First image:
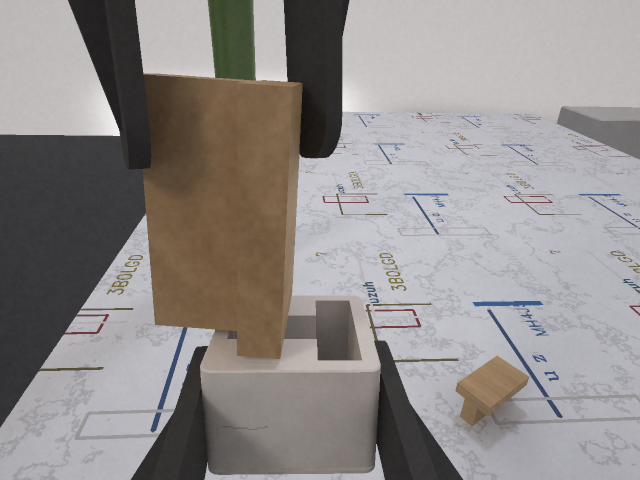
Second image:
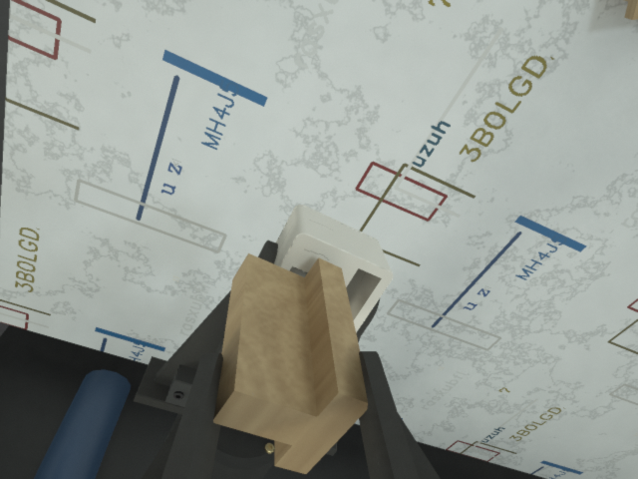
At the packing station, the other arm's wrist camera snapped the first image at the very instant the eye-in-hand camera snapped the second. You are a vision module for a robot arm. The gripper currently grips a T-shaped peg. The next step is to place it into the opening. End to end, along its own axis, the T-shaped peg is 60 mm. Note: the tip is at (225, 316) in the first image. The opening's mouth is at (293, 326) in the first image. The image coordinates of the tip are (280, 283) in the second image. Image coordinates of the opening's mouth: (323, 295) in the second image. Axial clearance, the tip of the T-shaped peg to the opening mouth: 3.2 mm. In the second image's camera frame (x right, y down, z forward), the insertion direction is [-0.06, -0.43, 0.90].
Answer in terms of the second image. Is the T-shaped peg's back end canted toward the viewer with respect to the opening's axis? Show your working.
Tip at (280, 283)
50 mm back along its center line: (282, 393)
If it were straight, that would be at (278, 380)
The difference has a component of 13.4 px away from the viewer
At about 2.77 px/mm, that's 13.4 / 2.77 = 4.8 mm
Its back end leans asin(4.8 / 50) = 6° that way, so its tip points toward the viewer
Answer: No
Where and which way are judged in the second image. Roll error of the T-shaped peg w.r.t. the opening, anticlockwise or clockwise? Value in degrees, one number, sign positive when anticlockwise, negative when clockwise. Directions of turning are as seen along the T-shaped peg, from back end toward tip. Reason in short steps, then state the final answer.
Across its tip, its midline runs from (240, 266) to (318, 299)
Matched to the opening, that would run from (239, 268) to (319, 298)
So it's rolled about 3° clockwise
Answer: -3
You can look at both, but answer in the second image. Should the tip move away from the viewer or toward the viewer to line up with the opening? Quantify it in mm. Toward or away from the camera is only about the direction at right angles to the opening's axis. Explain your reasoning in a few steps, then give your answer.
The second image: tip at (280, 283), opening at (323, 295)
The first image: tip at (225, 316), opening at (293, 326)
Let g be the gap along the axis, d the offset away from the second image's camera, and s the offset to the right in the second image
s ≈ -15.8 mm
In the second image it looks -6.8 mm out along the axis: 0.55 g + 0.83 d + 0.07 s = -6.8
In the first image it looks 3.0 mm out along the axis: 0.88 g - 0.41 d + 0.22 s = 3.0
Solving: g = 3.2 mm, d = -9.0 mm
Answer: 9.0 mm away
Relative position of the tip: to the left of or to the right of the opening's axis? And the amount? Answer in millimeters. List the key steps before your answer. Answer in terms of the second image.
Tip at (280, 283), opening at (323, 295)
Gap along the axis ≈ 3.2 mm
Pushed straight in, it lands at (280, 279)
Its miss has a component of 41.0 px to the left
Scale that way ≈ 2.59 px/mm
Offset = 41.0 / 2.59 = 15.8 mm
Answer: 15.8 mm left
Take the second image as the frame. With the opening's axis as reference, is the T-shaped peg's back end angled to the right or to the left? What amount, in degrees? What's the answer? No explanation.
1° right
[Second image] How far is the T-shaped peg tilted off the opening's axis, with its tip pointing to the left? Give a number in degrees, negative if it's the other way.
1
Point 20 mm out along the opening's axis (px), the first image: (292, 257)
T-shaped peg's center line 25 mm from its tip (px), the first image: (224, 229)
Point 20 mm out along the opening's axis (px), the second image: (327, 327)
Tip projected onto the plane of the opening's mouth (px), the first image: (226, 327)
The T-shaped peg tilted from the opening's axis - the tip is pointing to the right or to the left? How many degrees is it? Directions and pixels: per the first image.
3° left
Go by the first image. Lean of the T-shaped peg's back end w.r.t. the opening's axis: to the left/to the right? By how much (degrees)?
3° right
